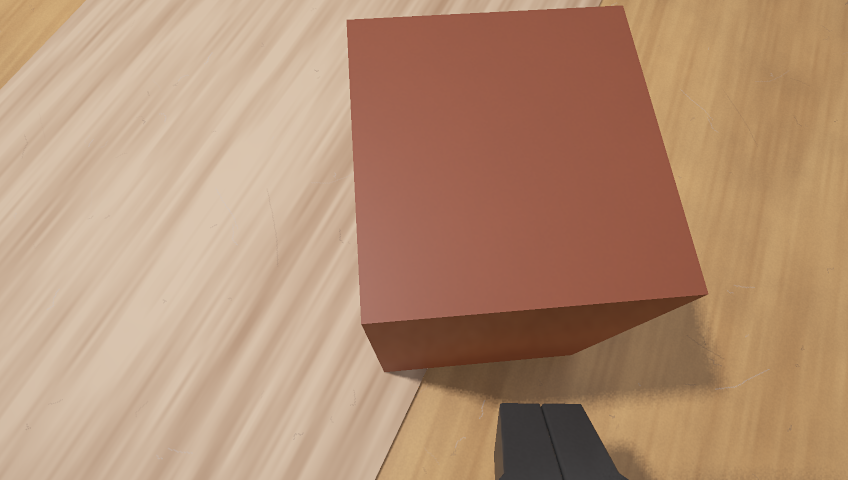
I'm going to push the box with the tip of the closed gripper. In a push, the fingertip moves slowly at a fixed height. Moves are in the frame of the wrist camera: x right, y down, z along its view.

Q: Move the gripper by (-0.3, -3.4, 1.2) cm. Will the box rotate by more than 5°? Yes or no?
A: No

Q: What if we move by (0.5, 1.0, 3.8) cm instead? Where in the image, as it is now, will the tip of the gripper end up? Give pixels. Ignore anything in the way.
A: (526, 415)

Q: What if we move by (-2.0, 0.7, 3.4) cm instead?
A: (446, 411)

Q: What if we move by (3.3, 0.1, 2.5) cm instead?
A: (632, 399)
